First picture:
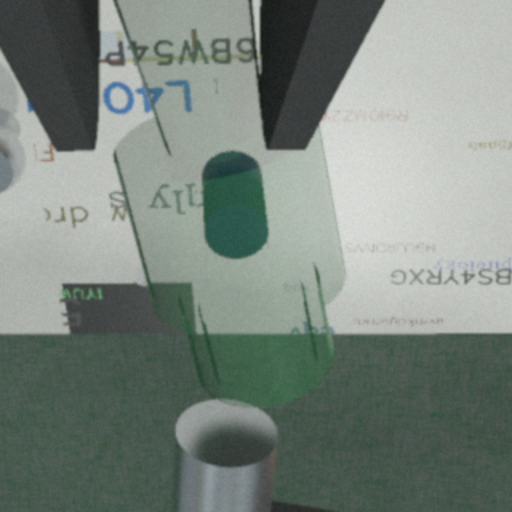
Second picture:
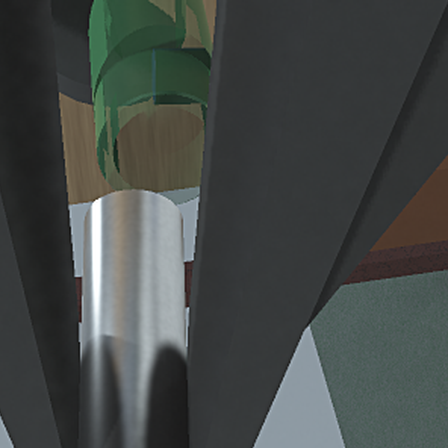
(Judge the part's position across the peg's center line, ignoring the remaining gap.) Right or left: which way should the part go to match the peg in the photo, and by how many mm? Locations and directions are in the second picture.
Left, 4 mm
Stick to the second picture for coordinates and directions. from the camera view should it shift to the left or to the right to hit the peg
to the left
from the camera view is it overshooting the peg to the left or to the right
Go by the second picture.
to the right
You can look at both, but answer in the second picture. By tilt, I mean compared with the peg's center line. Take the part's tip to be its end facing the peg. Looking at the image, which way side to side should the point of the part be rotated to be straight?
Left
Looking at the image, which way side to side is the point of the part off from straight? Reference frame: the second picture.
Right
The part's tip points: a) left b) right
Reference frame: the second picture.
b
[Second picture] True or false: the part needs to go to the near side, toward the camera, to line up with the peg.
False
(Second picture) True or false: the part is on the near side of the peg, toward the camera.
True
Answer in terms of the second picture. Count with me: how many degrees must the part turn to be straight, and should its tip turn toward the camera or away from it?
14 degrees, away from the camera.
